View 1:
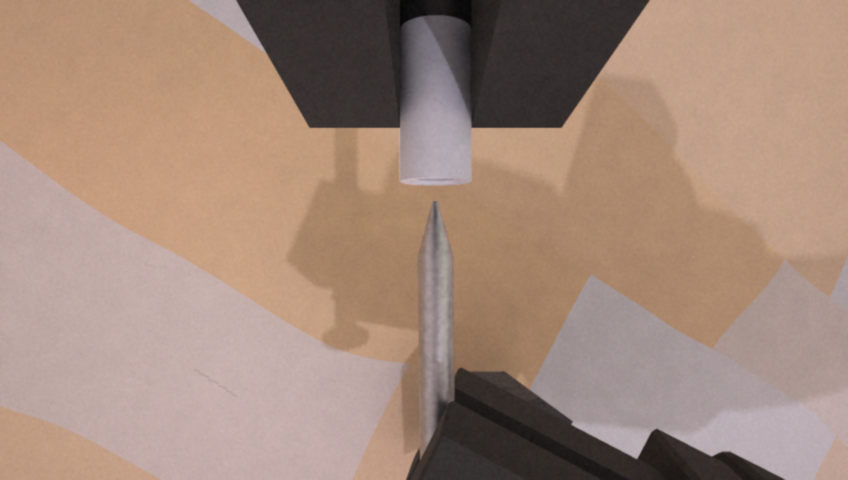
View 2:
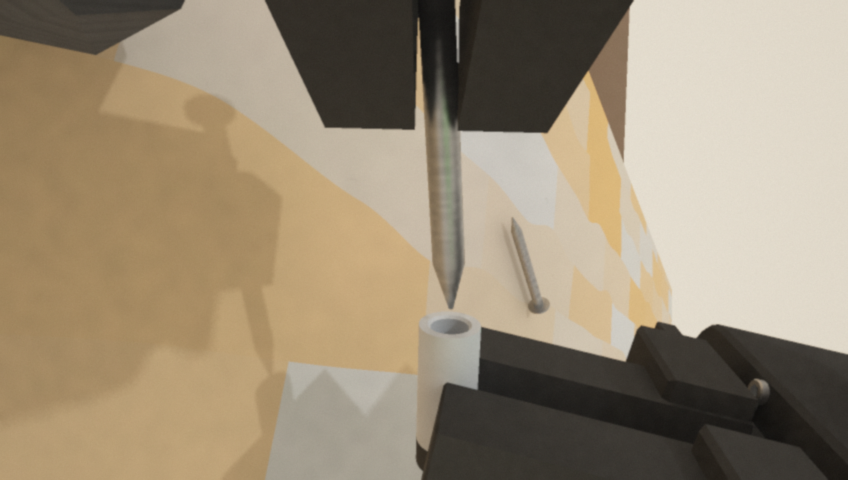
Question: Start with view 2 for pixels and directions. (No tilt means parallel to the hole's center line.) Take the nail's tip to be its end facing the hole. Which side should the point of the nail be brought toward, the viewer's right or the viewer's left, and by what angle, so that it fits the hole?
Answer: The viewer's left, 4.7°
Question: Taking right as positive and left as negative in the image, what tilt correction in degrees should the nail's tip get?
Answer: -4.7°
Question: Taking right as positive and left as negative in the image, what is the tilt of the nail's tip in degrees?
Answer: 4.7°
